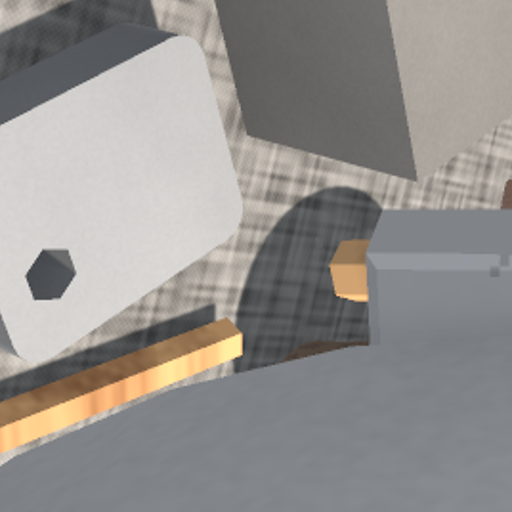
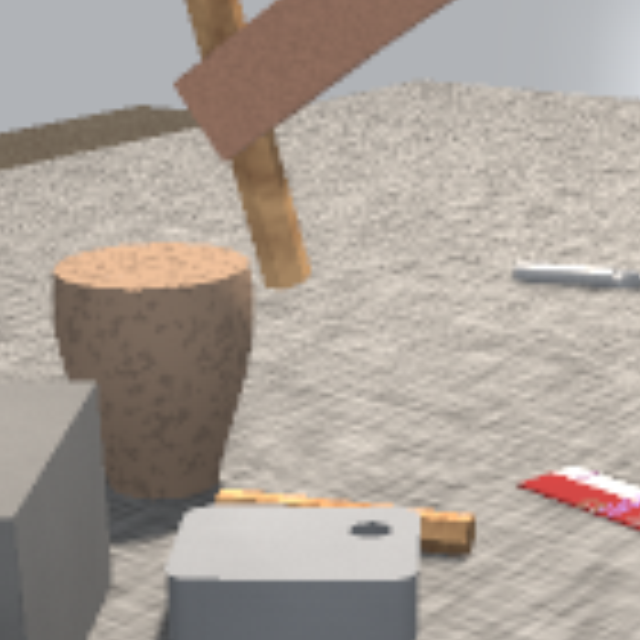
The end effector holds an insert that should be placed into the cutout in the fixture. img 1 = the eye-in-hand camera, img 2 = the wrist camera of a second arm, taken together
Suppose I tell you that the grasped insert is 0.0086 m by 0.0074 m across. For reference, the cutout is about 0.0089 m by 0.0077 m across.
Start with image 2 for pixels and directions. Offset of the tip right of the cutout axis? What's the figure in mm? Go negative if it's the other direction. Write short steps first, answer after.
Tip at [288, 279], cutout at [370, 529]
Gap along the axis ≈ 48.9 mm
Pushed straight in, it lands at [294, 541]
Its miss has a component of 76.8 px left
Scale that way ≈ 5.25 px/mm
Offset = 76.8 / 5.25 = 14.6 mm
Answer: -14.6
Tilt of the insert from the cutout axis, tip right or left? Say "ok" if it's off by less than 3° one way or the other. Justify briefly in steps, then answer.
Tip at [288, 279]
30 mm back along its center line: [242, 109]
If it were straight, that would be at [284, 97]
The difference has a component of 41.5 px left
At about 6.0 px/mm, that's 41.5 / 6.0 = 6.9 mm
Its back end leans asin(6.9 / 30) = 13° that way, so its tip points right
Answer: right
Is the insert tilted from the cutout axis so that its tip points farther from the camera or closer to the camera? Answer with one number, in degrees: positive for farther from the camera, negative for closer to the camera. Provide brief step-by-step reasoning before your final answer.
If it were straight, the insert would be seen about 77° from end-on
It's seen about 69° from end-on
Its back end leans 77 - 69 = 8° closer to the camera, so its tip points farther from the camera
Answer: 8
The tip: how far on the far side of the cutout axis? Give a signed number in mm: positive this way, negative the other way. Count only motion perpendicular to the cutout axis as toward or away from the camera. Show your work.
Image 2: tip at [288, 279], cutout at [370, 529]
Image 1: tip at [348, 270], cutout at [51, 274]
Let g be the gap along the axis, d the offset away from image 2's camera, and s the offset to the right in image 2
s ≈ -14.6 mm
In image 2 it looks 43.5 mm out along the axis: 0.93 g + 0.36 d + 0.01 s = 43.5
In image 1 it looks -15.0 mm across the axis (down is positive): 0.6 d + 0.8 s = -15.0
Solving: g = 49.1 mm, d = -5.5 mm
Answer: -5.5
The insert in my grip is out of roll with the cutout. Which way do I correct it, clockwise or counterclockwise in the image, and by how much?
Counterclockwise, by 12°.
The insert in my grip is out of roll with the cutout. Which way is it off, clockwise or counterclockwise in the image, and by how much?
Clockwise, by 12°.
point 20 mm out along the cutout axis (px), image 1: [138, 309]
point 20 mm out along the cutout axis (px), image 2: [370, 428]
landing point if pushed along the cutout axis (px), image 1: [115, 193]
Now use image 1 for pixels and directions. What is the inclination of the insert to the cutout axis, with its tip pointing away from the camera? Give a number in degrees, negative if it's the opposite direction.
-2
